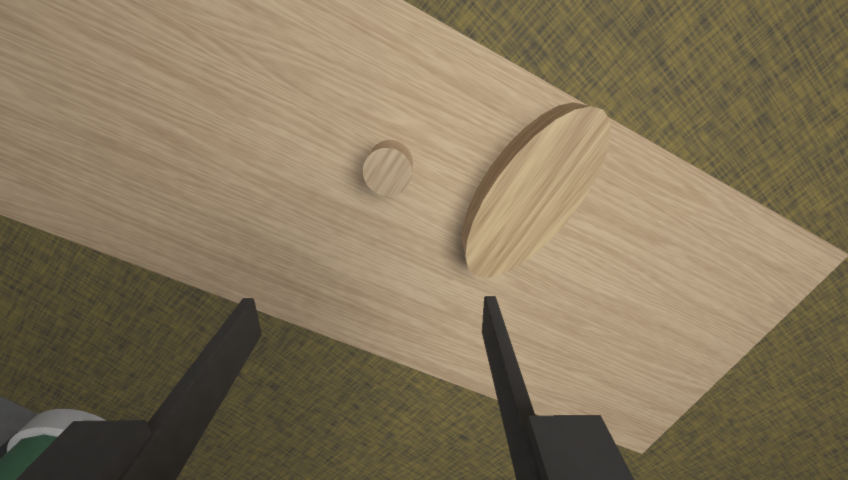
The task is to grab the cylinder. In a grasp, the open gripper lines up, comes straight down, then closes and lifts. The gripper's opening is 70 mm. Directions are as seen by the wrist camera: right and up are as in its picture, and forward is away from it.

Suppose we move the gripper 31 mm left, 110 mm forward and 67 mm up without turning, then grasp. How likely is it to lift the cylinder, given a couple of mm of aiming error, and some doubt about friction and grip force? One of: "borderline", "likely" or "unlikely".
unlikely

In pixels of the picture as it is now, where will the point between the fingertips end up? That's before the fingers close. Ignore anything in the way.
(344, 166)

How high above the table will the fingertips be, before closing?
17 mm
